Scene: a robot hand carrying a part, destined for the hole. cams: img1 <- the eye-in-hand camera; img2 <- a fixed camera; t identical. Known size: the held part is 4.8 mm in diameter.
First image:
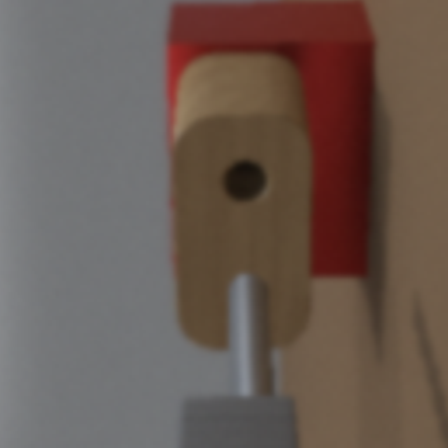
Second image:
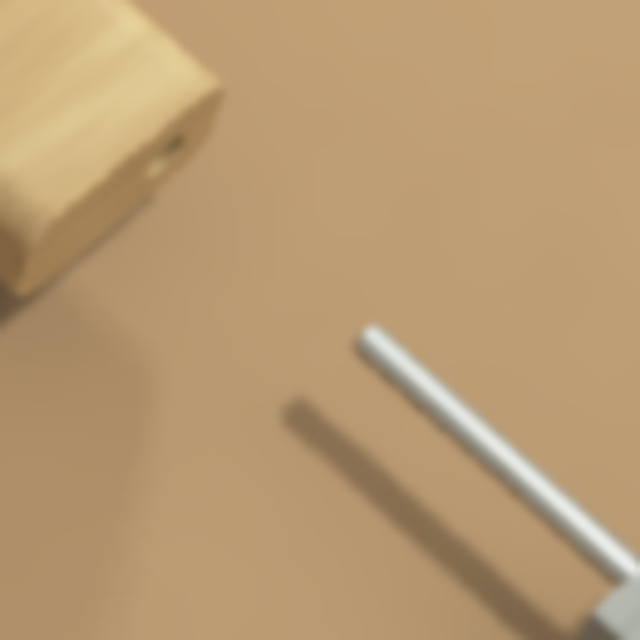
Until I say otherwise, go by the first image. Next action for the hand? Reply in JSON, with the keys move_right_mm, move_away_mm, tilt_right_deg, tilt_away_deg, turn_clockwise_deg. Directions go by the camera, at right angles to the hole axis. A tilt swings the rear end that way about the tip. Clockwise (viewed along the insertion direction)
{"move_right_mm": 0.0, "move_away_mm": -0.4, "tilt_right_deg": 0, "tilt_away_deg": 0, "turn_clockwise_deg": 0}

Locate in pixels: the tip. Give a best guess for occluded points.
(248, 290)

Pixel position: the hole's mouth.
(245, 182)

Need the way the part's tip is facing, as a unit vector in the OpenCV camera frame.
[0.02, -0.47, 0.88]

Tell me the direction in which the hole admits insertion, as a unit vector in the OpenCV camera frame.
[0.02, -0.47, 0.88]

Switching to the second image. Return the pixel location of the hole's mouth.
(166, 155)

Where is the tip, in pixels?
(362, 335)

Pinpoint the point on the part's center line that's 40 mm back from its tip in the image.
(602, 550)

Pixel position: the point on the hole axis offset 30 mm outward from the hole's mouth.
(337, 308)

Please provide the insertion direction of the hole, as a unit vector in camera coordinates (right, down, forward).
[-0.66, -0.64, 0.39]

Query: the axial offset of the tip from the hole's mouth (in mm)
34.8 mm

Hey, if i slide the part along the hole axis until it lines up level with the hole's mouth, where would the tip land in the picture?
(164, 157)

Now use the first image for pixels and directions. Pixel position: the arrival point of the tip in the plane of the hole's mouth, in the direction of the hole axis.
(245, 184)

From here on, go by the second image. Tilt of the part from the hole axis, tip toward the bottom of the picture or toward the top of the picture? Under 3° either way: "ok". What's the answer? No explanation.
ok
